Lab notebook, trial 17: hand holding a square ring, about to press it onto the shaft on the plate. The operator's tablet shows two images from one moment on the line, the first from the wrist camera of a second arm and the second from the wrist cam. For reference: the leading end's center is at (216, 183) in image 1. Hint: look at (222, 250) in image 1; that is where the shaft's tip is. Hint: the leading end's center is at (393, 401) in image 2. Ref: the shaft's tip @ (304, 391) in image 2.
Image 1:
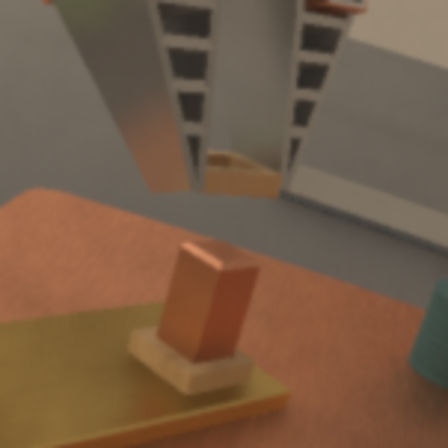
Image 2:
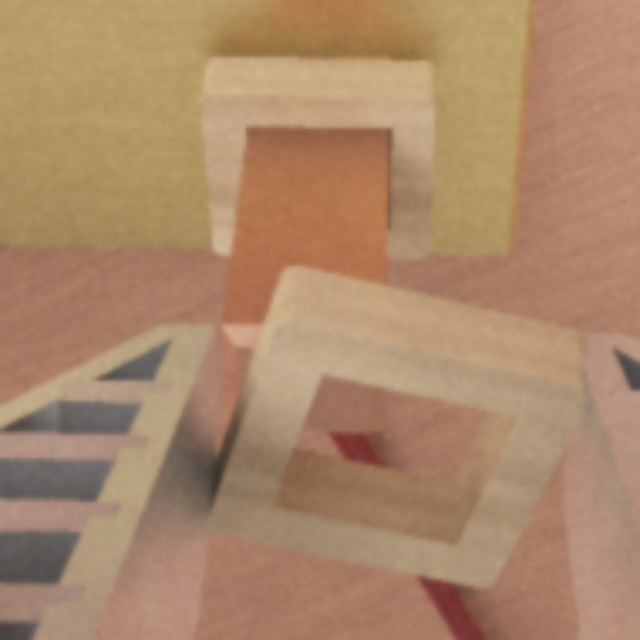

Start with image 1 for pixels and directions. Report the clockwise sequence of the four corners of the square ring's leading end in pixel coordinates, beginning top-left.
(155, 168), (232, 174), (279, 199), (198, 193)
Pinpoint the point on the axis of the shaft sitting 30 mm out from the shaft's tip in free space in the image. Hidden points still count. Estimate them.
(255, 129)
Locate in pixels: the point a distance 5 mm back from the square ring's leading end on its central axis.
(220, 163)
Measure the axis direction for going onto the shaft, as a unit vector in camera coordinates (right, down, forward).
[-0.18, 0.87, 0.46]
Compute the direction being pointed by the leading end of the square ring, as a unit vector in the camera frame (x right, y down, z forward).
[-0.12, 0.91, 0.39]
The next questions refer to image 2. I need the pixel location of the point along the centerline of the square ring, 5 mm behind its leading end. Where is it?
(392, 455)
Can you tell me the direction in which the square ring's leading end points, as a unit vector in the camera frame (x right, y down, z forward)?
[0.02, -0.51, 0.86]
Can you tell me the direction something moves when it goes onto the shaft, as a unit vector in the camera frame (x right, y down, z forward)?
[0.02, -0.59, 0.81]
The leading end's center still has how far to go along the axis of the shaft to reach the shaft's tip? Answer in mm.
11.3 mm
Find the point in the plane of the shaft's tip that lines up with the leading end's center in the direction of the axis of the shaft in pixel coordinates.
(395, 284)
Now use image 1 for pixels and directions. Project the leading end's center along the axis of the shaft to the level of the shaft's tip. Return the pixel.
(205, 225)
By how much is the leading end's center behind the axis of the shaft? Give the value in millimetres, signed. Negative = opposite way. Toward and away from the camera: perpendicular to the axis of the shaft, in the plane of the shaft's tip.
14.9
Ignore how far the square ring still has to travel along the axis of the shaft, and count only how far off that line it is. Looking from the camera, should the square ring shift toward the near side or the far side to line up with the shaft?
Near side
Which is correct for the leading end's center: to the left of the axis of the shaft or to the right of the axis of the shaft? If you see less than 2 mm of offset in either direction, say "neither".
left
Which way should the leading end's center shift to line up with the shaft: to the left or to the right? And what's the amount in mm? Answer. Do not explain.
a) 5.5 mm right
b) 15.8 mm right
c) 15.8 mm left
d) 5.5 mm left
a
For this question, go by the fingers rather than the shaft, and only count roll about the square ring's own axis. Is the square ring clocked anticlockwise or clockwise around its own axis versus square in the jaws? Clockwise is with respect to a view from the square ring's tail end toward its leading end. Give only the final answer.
clockwise
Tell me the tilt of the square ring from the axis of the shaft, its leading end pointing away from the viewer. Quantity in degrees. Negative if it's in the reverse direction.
-4
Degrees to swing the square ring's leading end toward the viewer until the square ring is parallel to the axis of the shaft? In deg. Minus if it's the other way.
-4
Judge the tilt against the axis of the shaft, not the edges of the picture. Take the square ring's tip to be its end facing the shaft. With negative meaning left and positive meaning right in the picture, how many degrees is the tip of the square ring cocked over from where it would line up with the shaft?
4°
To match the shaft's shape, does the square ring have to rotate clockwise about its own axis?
no
